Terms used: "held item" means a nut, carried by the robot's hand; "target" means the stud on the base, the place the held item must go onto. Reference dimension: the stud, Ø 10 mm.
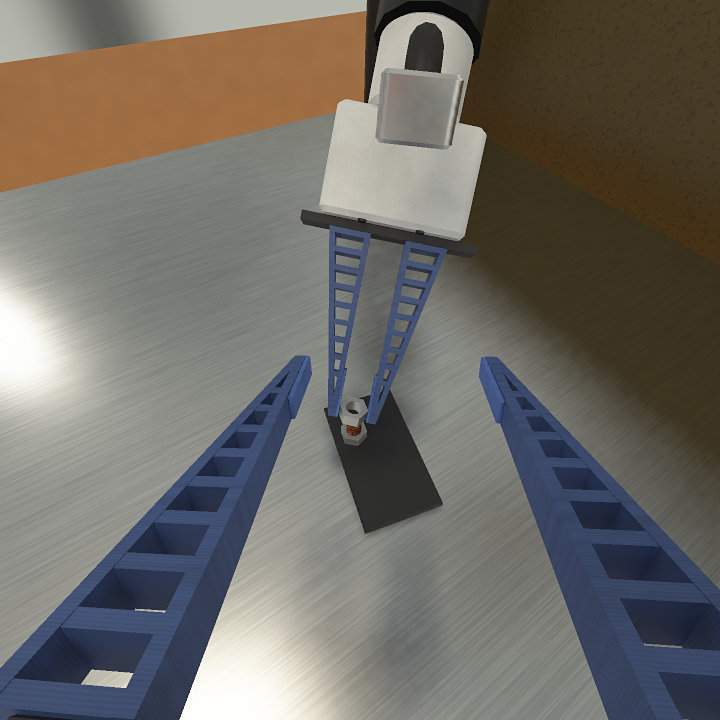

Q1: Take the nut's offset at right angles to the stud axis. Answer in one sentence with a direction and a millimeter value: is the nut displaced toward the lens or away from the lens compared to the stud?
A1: It is displaced 1.1 mm toward the lens.
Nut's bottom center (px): (352, 415)
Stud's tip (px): (353, 422)
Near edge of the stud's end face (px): (353, 428)
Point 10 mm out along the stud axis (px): (354, 415)
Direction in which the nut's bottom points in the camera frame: [-0.15, 0.70, 0.69]
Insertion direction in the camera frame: [-0.02, 0.60, 0.80]
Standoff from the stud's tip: 11.1 mm
